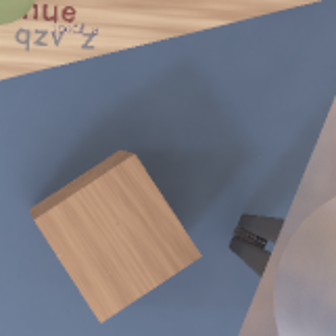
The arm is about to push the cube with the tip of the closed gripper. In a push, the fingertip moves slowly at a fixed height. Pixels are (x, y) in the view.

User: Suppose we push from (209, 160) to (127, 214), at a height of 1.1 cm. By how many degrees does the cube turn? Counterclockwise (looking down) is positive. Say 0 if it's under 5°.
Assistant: 0
